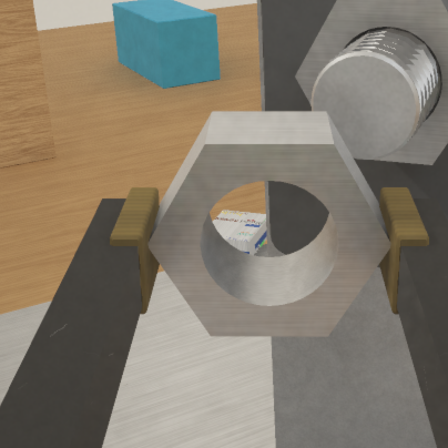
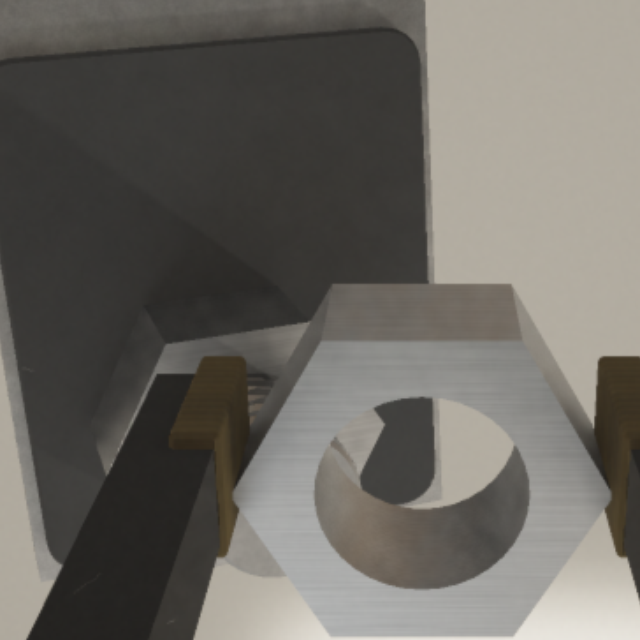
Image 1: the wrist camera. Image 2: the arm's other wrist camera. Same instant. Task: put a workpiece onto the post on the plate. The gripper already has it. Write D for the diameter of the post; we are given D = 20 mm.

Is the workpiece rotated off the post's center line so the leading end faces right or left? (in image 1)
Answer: Left
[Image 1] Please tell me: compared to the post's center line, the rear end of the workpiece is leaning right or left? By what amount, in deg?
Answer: Right, 20°
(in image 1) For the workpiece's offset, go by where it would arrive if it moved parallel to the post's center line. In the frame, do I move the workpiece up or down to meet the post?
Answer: up
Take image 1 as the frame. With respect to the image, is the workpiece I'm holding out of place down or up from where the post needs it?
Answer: down
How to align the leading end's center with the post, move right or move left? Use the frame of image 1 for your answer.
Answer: Right
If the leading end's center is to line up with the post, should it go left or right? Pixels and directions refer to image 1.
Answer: Right
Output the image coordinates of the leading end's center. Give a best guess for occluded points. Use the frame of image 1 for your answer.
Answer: [269, 202]
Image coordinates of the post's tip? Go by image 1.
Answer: [363, 107]
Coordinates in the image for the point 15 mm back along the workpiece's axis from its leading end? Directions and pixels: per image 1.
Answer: [269, 239]
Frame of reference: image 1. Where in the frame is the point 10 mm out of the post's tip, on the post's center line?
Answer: [347, 125]
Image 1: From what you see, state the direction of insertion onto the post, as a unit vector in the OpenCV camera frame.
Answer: [0.35, -0.38, 0.85]
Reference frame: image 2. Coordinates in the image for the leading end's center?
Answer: [421, 423]
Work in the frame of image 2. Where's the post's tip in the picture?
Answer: [285, 507]
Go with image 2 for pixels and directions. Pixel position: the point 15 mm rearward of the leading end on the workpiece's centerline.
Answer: [421, 487]
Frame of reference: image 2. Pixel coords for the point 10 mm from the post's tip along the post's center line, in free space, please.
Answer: [308, 545]
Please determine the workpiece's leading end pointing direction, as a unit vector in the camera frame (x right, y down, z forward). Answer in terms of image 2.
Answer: [0.00, -0.39, 0.92]
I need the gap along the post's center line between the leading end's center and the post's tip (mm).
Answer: 13.2 mm
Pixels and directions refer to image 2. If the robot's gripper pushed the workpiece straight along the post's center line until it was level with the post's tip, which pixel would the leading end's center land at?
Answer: [382, 382]
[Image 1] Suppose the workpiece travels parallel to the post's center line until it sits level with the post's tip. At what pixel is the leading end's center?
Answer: [294, 175]
